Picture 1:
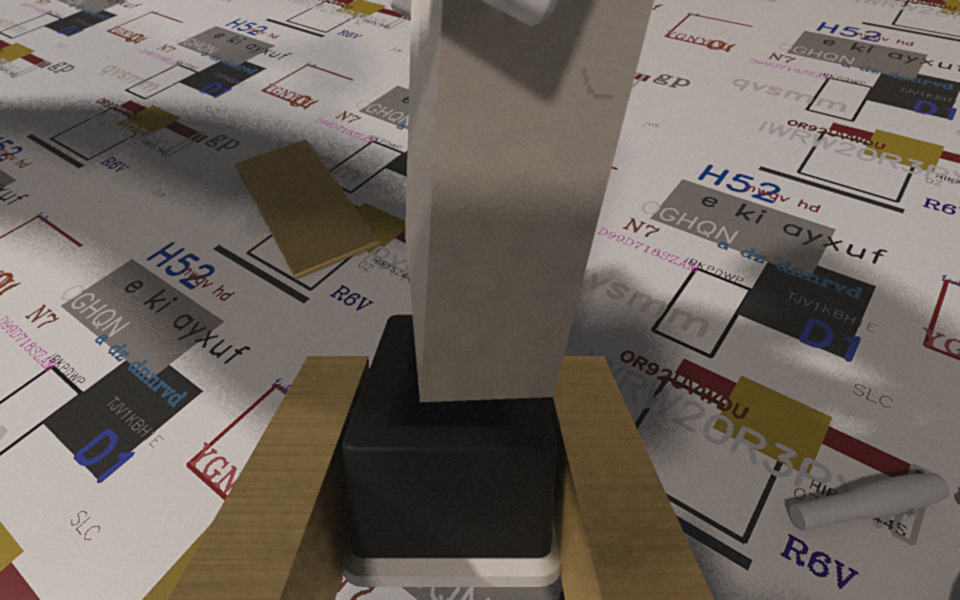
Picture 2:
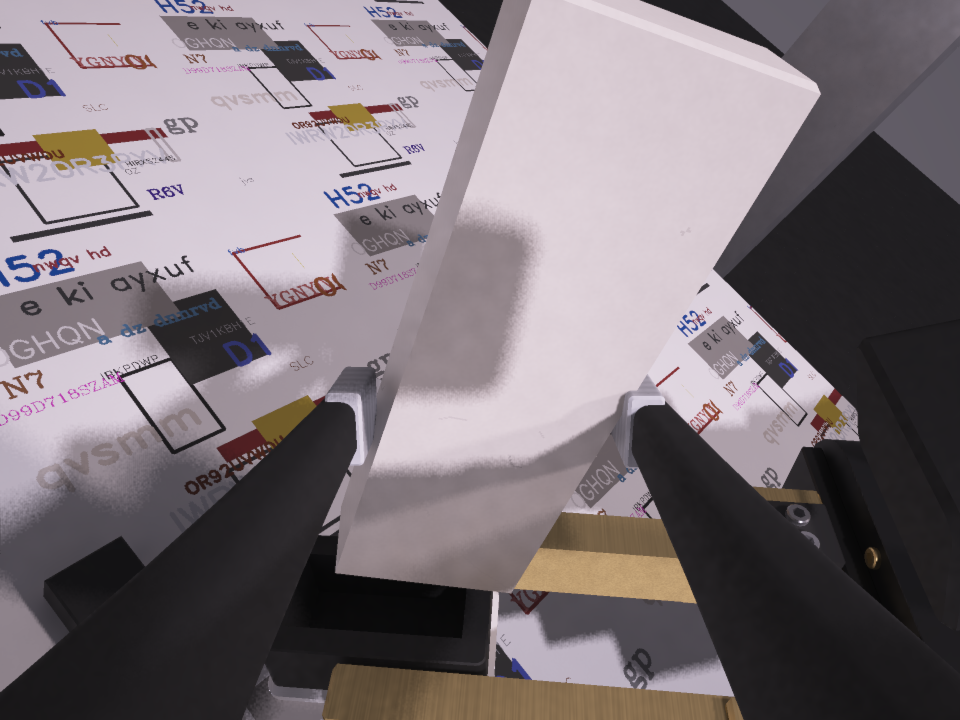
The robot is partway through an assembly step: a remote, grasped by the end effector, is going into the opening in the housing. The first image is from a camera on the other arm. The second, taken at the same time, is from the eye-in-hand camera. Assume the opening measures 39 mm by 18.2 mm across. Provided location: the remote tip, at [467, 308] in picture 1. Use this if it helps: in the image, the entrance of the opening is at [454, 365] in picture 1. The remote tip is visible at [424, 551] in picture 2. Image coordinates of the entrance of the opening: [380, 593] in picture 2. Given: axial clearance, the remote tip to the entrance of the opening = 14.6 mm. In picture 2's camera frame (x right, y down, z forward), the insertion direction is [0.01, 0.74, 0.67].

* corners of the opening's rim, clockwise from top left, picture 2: [306, 553], [469, 563], [461, 638], [285, 626]
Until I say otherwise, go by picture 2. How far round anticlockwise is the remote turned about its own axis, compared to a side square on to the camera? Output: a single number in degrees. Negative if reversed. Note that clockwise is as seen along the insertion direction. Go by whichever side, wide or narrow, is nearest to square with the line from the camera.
22
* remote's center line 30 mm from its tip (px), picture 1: [490, 108]
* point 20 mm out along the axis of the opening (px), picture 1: [453, 253]
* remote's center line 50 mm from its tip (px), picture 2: [502, 381]
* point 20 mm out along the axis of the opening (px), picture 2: [370, 544]
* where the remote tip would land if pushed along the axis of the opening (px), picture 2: [428, 587]
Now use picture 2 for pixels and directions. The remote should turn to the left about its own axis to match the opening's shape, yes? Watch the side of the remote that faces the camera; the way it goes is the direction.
yes
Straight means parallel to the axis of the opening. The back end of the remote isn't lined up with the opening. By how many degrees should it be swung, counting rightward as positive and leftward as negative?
-19°
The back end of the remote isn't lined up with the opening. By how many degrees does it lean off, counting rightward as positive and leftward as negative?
+19°
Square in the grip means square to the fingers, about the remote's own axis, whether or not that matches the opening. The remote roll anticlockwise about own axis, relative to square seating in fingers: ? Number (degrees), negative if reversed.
6
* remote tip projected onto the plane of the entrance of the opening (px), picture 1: [468, 395]
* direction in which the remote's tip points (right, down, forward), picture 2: [-0.32, 0.75, 0.58]
